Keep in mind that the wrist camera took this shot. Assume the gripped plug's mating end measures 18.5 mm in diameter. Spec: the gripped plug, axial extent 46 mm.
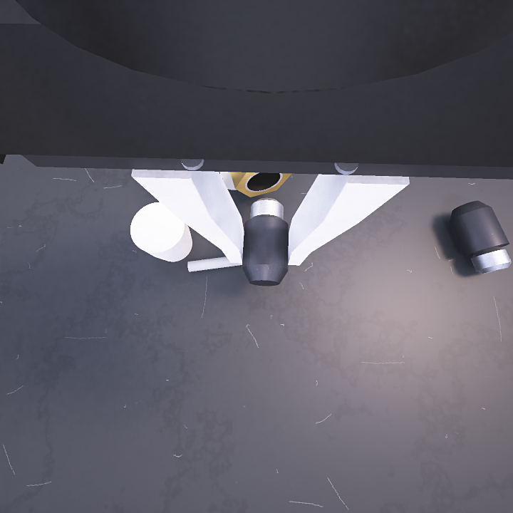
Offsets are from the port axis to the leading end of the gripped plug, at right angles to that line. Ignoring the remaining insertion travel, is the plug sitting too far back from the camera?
Yes.

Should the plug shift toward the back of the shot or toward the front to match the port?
Toward the front

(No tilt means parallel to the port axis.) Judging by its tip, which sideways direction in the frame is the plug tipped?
Right

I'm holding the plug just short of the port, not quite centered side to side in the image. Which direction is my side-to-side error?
Leftward.

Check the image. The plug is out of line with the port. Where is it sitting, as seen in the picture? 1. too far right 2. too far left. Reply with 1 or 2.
2
